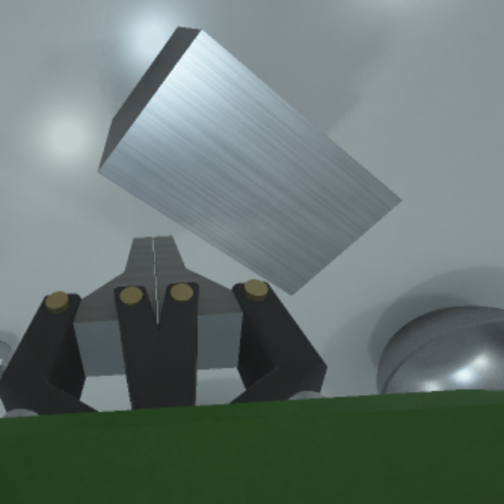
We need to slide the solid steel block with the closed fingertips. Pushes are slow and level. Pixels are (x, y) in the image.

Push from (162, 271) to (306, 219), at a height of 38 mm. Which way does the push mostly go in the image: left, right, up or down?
right

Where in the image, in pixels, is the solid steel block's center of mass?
(231, 152)

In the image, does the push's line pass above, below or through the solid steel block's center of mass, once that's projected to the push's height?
Below it

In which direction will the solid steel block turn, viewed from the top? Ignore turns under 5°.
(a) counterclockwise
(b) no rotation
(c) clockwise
a
